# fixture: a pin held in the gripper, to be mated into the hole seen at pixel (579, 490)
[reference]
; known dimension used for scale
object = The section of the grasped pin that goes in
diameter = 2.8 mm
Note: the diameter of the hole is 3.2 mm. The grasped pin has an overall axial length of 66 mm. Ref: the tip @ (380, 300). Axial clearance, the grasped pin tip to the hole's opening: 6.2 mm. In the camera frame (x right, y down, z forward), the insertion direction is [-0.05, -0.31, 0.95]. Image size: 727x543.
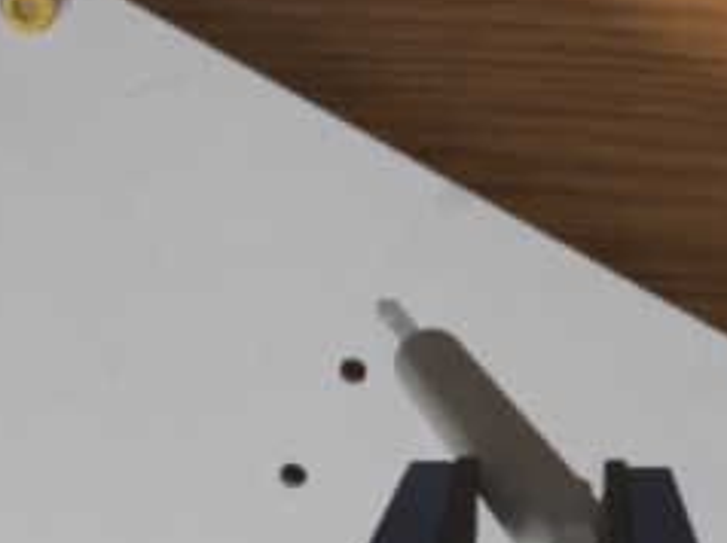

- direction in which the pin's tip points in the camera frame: [-0.37, -0.29, 0.88]
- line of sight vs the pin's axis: 20°
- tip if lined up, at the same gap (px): (579, 512)
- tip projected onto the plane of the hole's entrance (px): (386, 284)
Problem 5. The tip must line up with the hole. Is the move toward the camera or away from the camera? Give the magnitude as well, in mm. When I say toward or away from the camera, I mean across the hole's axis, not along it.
away, 21.4 mm
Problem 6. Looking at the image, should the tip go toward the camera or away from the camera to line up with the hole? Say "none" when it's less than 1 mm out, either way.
away
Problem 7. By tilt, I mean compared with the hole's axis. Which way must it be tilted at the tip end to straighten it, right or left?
right
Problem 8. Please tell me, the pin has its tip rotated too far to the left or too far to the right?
Too far to the left.
